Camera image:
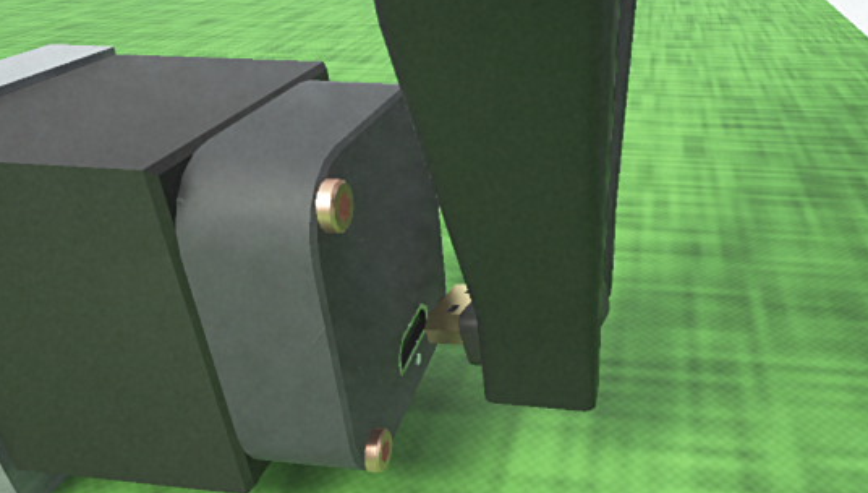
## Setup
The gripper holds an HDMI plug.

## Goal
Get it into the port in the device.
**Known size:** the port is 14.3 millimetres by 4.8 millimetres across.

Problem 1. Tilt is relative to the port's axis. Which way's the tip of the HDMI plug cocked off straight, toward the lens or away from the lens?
Away

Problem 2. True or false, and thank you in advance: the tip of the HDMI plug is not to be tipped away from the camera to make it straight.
True

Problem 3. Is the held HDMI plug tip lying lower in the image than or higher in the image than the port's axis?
Higher

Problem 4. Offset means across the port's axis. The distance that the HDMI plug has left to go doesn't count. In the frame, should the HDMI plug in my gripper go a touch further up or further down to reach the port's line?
down

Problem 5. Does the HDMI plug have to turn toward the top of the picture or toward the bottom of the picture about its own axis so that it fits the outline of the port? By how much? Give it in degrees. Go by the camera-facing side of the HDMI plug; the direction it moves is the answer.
0 deg

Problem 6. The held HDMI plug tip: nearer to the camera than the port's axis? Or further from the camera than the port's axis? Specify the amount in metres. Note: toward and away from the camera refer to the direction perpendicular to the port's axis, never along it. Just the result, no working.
0.002 m further

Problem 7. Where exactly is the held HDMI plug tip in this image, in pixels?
(444, 309)

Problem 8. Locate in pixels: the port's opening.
(413, 334)

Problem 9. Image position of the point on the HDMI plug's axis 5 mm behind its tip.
(468, 310)

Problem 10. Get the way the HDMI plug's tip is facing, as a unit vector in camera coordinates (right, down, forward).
[-0.91, -0.02, 0.41]

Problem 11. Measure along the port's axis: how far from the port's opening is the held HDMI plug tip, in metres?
0.005 m

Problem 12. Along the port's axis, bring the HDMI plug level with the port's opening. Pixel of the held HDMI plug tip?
(418, 307)

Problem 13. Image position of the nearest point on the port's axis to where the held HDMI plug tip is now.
(439, 336)
